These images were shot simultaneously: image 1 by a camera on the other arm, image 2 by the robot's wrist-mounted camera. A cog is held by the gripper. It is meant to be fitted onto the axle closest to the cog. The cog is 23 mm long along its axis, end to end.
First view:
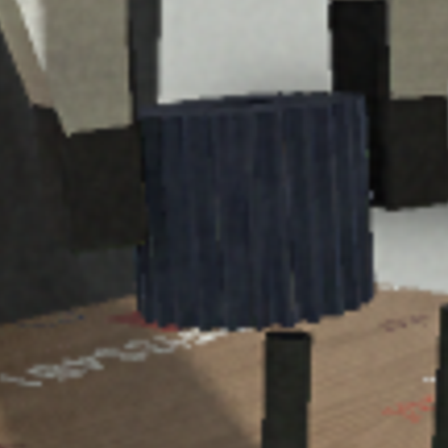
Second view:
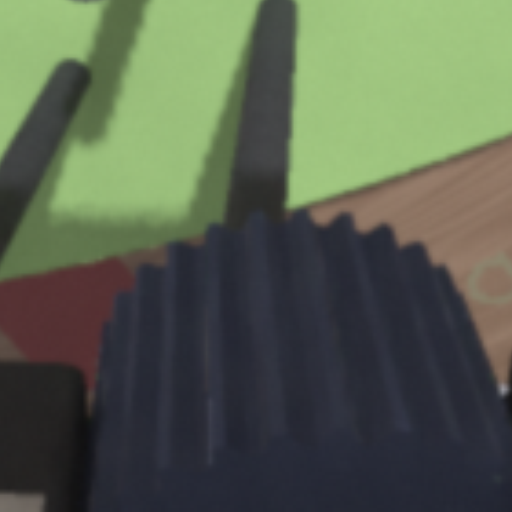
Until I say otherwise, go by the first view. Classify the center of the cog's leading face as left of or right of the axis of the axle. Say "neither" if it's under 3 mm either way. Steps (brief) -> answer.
Leading end at [256, 301], axle at [288, 334]
Gap along the axis ≈ 3.7 mm
Pushed straight on, it lands at [255, 332]
Its miss has a component of 33.0 px left
Scale that way ≈ 8.43 px/mm
Offset = 33.0 / 8.43 = 3.9 mm
So: left
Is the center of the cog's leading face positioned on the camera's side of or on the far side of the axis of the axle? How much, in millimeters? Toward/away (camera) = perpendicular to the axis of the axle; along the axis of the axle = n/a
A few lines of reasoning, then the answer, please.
The first view: leading end at [256, 301], axle at [288, 334]
The second view: leading end at [286, 354], axle at [244, 305]
Let g be the gap along the axis, d the offset away from the first view's camera, and s the offset to the right in the first view
s ≈ -3.9 mm
In the first view it looks 3.8 mm out along the axis: 0.98 g + 0.21 d = 3.8
In the second view it looks 3.7 mm out along the axis: 0.61 g + 0.77 d - 0.2 s = 3.7
Solving: g = 3.7 mm, d = 0.9 mm
So: 0.9 mm to the far side
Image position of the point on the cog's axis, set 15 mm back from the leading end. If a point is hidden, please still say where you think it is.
[247, 175]
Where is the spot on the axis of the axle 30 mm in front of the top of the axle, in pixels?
[298, 79]
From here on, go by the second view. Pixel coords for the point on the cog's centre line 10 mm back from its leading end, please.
[297, 440]
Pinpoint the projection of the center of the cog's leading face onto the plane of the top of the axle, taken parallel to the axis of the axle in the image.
[288, 326]
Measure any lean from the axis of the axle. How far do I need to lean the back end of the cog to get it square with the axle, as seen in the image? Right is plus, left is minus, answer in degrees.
-6°
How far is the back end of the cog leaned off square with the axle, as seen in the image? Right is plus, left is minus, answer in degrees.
6°
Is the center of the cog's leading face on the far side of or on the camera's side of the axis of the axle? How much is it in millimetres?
1.9 mm to the far side
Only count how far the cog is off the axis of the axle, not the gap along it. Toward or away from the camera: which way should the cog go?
Toward the camera
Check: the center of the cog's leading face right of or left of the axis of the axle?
right
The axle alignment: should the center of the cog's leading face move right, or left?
left
